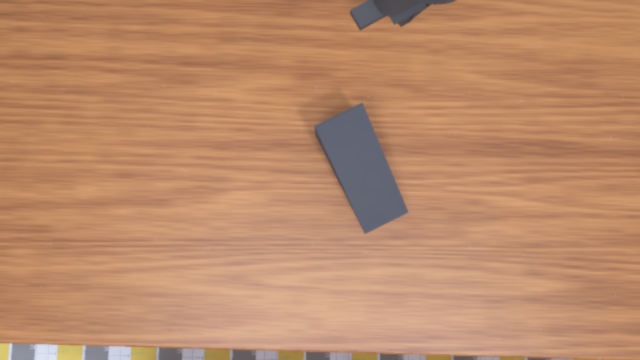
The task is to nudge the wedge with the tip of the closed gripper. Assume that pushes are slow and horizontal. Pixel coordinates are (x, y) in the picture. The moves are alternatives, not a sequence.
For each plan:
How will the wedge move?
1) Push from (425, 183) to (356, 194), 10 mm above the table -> It slides, and turns clockwise by about 40° (seen from above).
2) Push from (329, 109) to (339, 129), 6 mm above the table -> It slides along with almost no turn.
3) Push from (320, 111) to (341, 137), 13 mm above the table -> It slides along with almost no turn.
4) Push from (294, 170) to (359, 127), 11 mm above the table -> It slides, and turns clockwise by about 50° (seen from above).
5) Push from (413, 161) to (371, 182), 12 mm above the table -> It slides, and turns clockwise by about 30° (seen from above).
